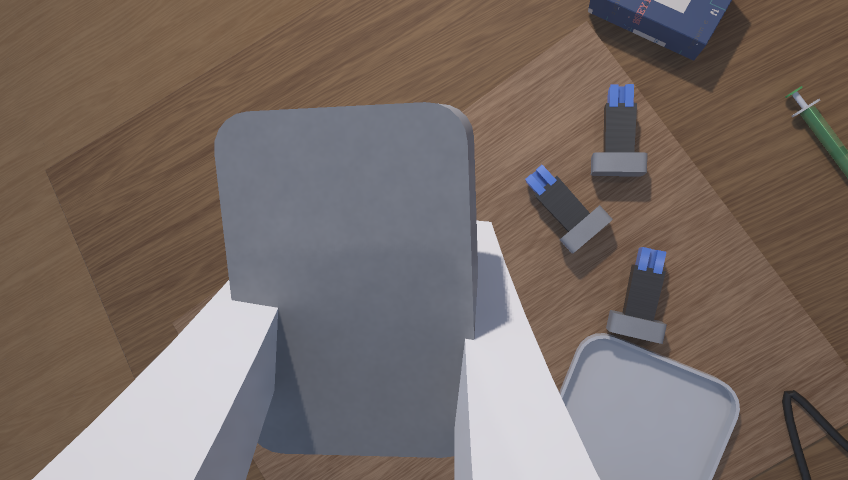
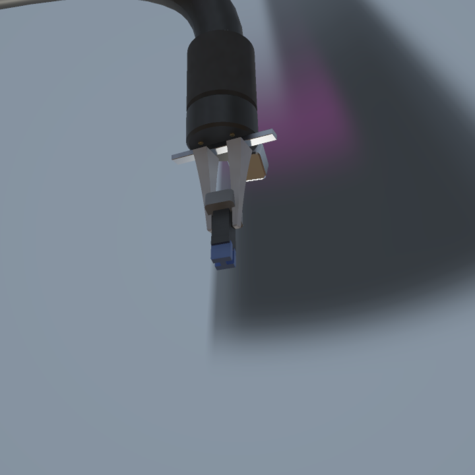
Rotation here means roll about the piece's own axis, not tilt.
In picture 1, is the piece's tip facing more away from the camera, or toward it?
away
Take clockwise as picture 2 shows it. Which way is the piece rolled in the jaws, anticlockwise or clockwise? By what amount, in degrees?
clockwise, 8 degrees
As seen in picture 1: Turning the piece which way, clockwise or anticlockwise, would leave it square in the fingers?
clockwise
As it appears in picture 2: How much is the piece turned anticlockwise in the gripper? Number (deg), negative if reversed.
-8
